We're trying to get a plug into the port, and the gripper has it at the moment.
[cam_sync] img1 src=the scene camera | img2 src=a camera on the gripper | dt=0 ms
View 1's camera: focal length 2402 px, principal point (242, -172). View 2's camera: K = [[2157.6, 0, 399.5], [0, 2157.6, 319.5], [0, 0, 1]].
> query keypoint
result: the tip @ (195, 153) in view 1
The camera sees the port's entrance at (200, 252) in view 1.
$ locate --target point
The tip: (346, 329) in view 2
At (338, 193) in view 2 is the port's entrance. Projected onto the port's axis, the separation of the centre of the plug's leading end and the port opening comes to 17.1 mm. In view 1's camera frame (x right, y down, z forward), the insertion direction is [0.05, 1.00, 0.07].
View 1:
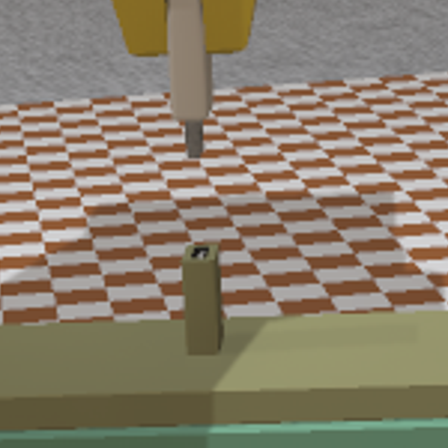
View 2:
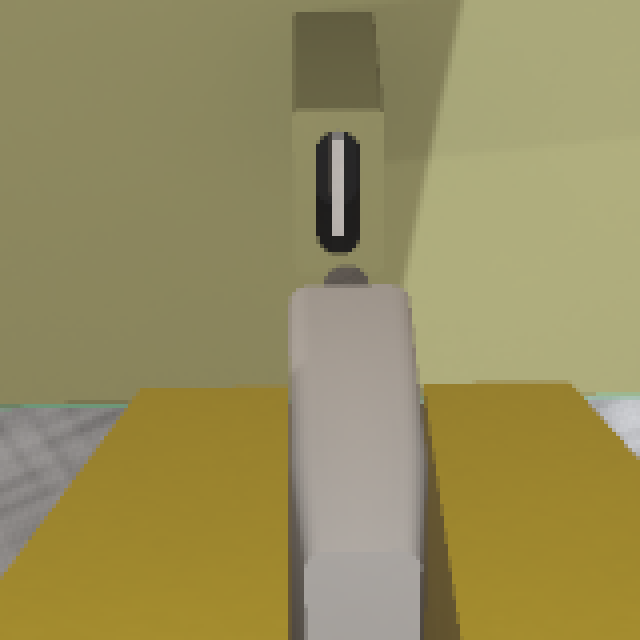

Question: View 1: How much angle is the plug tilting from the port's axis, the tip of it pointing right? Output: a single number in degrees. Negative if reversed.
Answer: 0
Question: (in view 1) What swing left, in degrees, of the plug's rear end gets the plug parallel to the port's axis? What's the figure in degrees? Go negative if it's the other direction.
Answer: 0
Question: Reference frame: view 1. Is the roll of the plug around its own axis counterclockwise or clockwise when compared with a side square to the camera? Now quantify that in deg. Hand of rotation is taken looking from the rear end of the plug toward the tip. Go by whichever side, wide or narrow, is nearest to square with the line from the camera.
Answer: Unclear from this view: somewhere between 22° clockwise and 7° counterclockwise. A closer look or another angle would help.
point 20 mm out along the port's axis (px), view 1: (194, 136)
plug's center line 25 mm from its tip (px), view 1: (187, 8)
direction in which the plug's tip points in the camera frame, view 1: [0.05, 1.00, 0.07]
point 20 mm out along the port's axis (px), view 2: (346, 356)
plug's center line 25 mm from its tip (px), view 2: (360, 602)
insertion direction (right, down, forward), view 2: [-0.05, -0.49, 0.87]
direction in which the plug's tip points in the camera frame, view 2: [-0.05, -0.49, 0.87]
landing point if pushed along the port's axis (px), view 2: (339, 193)
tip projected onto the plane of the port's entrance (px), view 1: (200, 252)
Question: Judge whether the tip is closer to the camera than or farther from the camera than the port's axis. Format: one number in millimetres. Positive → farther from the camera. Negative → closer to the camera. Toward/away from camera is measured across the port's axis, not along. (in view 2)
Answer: 0.0
